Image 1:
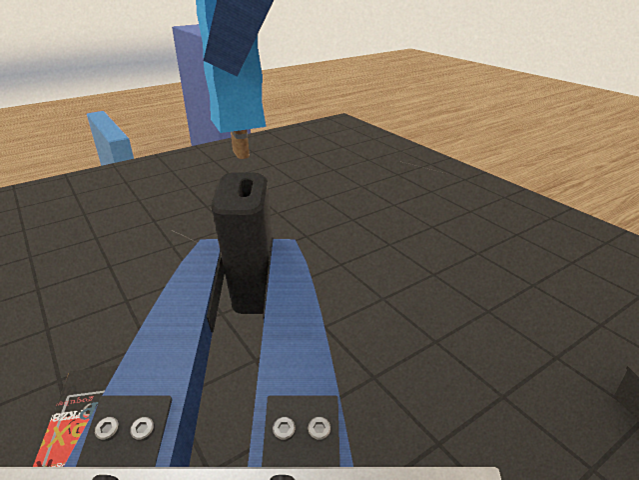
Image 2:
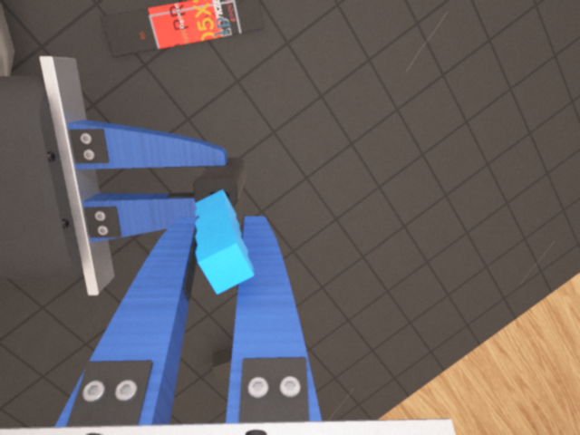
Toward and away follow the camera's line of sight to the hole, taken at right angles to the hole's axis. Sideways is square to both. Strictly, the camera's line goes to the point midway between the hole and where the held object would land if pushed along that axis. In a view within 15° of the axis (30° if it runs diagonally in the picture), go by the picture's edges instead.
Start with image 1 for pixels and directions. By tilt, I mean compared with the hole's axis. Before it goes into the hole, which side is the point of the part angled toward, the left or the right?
It's angled toward the left.

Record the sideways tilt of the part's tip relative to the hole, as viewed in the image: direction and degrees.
Left, 2°

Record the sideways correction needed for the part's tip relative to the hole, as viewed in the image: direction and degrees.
Right, 2°

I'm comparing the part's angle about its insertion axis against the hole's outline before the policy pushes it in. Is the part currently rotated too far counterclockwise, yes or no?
Yes.

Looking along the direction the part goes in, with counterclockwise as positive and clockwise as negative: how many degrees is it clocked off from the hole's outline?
23°

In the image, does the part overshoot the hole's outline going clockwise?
No.

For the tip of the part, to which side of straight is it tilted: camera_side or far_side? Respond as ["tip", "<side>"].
["tip", "camera_side"]

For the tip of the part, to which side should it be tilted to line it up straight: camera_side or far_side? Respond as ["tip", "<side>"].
["tip", "far_side"]

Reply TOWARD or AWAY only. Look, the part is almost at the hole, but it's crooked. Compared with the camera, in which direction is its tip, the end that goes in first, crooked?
TOWARD

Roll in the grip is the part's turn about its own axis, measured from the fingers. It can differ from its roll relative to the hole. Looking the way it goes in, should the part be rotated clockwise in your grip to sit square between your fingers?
Yes

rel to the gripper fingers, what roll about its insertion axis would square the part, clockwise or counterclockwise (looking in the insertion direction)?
clockwise

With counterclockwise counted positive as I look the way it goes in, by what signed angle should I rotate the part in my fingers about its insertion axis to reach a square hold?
-23°
